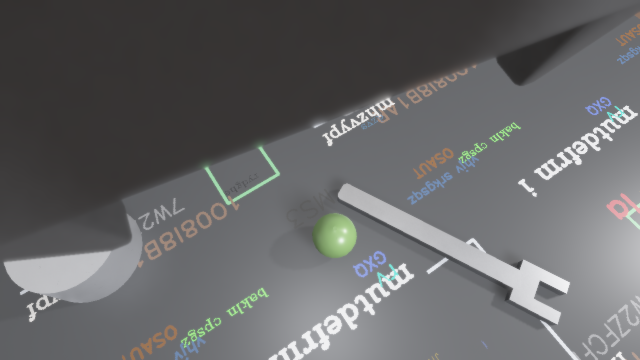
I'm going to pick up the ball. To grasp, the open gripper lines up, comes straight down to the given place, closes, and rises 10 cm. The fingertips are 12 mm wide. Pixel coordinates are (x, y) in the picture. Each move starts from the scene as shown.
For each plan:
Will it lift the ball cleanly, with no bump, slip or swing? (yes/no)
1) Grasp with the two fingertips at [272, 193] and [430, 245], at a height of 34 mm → no
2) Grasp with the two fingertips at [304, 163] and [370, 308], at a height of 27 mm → no
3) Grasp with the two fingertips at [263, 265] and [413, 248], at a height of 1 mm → no
